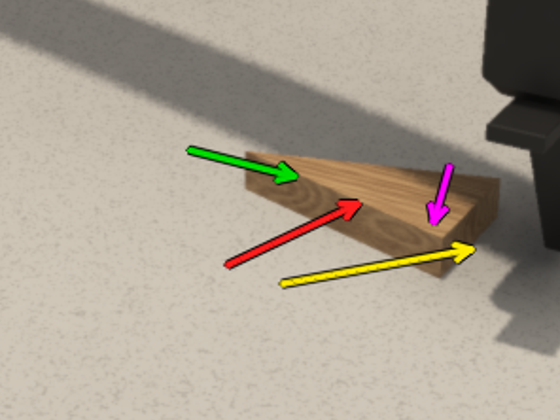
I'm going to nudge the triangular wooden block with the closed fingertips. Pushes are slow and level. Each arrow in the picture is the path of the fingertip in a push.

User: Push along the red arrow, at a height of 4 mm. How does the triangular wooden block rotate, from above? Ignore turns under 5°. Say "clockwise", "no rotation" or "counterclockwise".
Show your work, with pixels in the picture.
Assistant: The push goes from [228, 264] to [357, 204].
In the picture, it goes mostly right.
The center of mass is at [392, 207]. Projected to the push's height, it's at [392, 215].
The push's line passes above the center of mass.
Pushing right, above the center of mass, turns it clockwise.
Answer: clockwise
